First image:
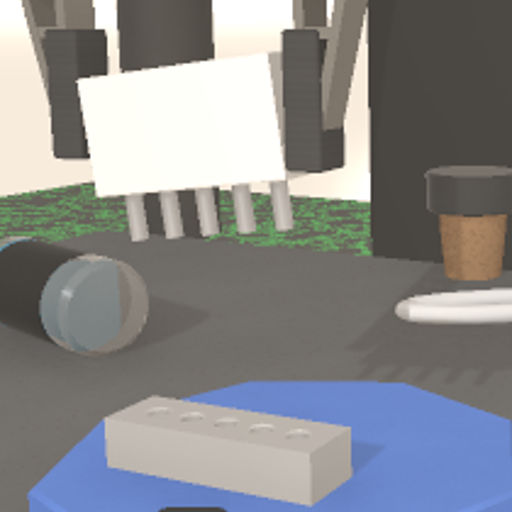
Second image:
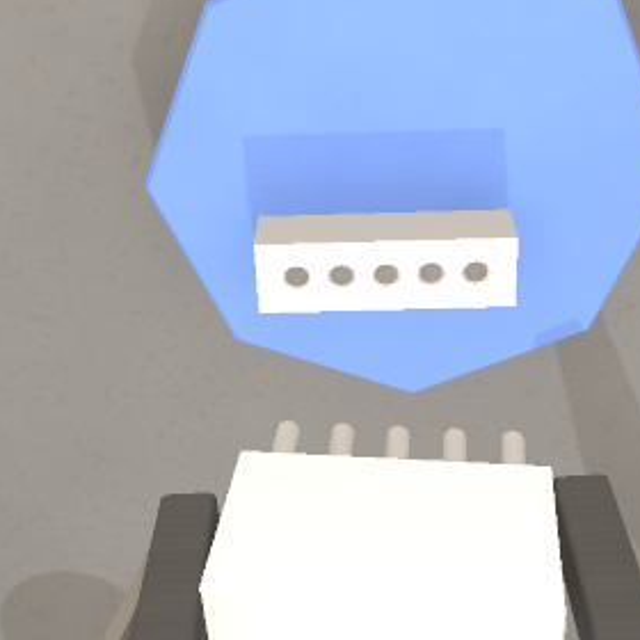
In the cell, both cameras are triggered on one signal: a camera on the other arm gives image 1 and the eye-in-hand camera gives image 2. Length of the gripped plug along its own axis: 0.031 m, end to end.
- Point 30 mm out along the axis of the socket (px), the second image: [395, 389]
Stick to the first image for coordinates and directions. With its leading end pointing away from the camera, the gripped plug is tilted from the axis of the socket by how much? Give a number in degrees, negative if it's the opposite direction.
-4.2
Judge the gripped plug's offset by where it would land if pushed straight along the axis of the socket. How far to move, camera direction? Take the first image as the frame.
1.7 mm away from the camera.
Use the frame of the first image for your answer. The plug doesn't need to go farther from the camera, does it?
Yes, it does.
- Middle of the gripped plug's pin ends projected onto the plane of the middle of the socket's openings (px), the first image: [219, 426]
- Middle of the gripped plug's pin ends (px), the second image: [398, 434]
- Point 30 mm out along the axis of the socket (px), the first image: [219, 269]
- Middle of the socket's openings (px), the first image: [226, 422]
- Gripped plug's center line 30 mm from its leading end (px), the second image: [379, 625]
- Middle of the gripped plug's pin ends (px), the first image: [210, 234]
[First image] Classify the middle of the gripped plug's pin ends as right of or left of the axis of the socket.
Left
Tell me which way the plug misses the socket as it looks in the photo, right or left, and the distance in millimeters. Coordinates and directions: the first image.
Left, 1.2 millimeters
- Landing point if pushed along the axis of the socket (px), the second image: [387, 286]
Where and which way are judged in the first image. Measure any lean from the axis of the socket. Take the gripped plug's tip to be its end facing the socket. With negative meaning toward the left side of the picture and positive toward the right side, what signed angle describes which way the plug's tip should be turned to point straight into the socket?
-6.1°
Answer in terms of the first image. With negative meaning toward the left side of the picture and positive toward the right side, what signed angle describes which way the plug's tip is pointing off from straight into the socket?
+6.1°
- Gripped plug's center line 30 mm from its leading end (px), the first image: [184, 69]
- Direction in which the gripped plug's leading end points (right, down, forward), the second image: [0.13, -0.39, 0.91]
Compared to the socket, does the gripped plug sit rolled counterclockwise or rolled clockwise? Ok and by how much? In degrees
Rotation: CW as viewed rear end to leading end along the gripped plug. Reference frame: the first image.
Counterclockwise, 1.5°
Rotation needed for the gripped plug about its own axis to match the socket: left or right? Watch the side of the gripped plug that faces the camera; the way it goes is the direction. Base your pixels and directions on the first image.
Left
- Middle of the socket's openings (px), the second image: [386, 276]
